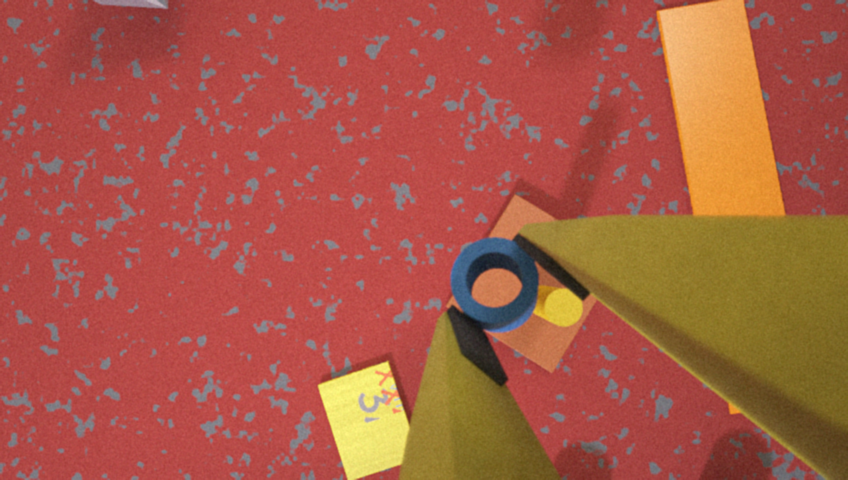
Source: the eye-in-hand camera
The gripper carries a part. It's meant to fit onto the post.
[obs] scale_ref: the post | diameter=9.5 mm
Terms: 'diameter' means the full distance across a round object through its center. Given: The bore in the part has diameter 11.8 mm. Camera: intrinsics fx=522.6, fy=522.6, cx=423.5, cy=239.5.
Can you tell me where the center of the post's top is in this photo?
(563, 307)

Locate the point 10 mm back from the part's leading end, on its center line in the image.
(495, 283)

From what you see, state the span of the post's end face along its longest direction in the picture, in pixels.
38

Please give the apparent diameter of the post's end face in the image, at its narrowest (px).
37

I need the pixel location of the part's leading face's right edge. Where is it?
(537, 292)

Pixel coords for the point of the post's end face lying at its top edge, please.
(563, 288)

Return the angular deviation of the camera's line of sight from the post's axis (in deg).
12

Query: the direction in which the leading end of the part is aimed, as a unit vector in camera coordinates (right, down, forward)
[0.18, 0.31, 0.93]

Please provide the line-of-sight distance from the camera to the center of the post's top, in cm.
13.8 cm

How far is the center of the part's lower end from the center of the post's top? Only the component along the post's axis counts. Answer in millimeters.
Unclear when looking along the axis: probably 1 to 16 mm. A side view would settle it.

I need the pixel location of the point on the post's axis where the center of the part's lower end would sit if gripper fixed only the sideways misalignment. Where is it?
(573, 310)

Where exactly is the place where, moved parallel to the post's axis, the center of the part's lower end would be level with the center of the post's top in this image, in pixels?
(493, 291)

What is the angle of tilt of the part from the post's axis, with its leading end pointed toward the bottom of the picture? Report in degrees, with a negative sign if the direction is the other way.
15

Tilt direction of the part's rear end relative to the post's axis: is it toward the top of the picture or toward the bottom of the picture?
Up

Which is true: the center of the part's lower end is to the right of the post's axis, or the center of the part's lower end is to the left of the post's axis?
Left

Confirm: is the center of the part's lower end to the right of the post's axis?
No

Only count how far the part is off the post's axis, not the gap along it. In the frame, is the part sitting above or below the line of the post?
Above

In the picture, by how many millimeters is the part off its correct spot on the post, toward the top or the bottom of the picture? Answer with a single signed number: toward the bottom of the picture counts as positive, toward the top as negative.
-4 mm

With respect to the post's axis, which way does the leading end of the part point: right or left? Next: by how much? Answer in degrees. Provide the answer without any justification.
7 degrees right

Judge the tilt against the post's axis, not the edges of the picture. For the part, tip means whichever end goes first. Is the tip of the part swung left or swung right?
It's swung right.

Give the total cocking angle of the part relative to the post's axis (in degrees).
17
